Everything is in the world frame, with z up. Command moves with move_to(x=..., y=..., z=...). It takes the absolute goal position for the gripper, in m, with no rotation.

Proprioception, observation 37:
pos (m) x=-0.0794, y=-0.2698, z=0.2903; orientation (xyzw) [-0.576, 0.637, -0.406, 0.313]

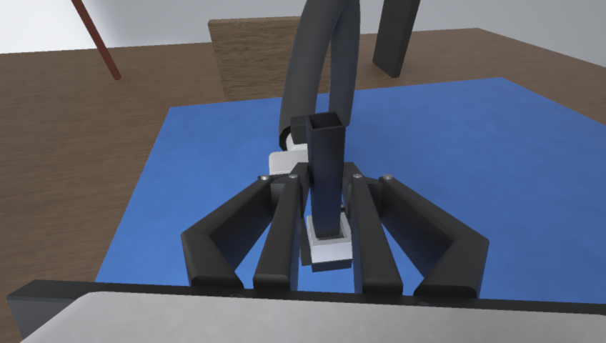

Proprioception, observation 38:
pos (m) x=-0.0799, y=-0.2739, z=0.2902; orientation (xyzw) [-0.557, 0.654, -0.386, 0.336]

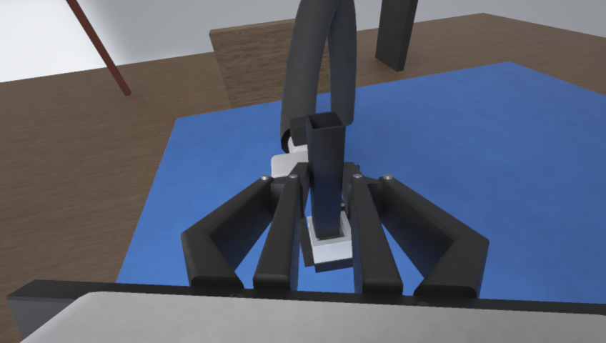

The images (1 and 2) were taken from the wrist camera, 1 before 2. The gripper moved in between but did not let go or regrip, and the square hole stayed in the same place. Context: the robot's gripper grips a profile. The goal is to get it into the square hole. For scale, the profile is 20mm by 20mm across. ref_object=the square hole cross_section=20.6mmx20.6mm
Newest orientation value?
[-0.557, 0.654, -0.386, 0.336]
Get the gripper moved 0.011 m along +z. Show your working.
Now at x=-0.0799, y=-0.2739, z=0.2902
Move by x=0.0000, y=0.0000, z=0.0110
x: -0.0799 + 0.0000 = -0.0799
y: -0.2739 + 0.0000 = -0.2739
z: 0.2902 + 0.0110 = 0.3012
So: move_to(x=-0.0799, y=-0.2739, z=0.3012)
